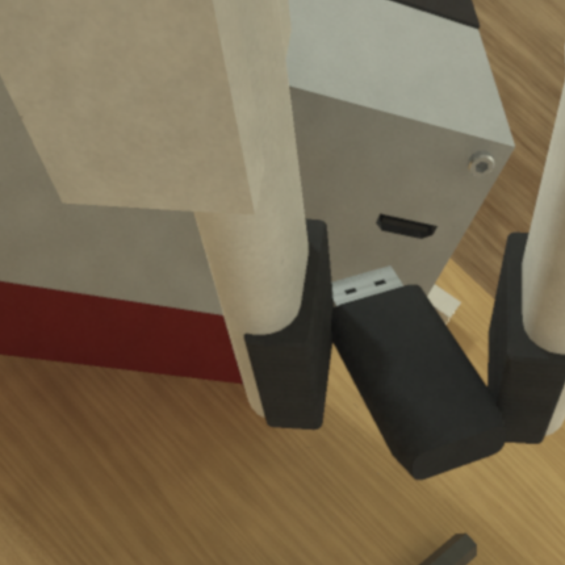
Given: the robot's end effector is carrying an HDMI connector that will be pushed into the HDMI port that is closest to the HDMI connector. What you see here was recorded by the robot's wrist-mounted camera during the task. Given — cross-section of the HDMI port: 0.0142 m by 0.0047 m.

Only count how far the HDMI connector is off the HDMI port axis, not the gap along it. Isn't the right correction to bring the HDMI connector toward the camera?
No
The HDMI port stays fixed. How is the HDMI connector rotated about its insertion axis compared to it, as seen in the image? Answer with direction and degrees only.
counterclockwise 21 degrees
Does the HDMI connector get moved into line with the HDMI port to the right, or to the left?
right
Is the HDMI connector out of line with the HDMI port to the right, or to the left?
left
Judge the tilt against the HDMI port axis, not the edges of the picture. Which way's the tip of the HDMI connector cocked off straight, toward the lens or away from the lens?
Away
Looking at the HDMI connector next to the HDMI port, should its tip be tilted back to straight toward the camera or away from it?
Its tip should be tilted back toward the camera.
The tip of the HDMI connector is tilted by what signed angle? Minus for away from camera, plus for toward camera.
-5°
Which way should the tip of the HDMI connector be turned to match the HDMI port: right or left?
Right
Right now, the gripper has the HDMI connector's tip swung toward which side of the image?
Left
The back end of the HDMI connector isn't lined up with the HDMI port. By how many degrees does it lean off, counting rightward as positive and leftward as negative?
+16°
